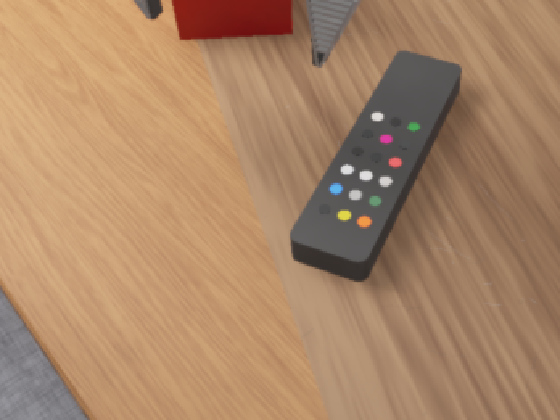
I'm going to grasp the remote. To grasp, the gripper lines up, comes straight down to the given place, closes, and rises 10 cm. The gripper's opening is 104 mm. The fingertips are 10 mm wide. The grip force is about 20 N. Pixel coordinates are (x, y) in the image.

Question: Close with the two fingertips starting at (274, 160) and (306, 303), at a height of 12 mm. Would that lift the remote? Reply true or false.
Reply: false
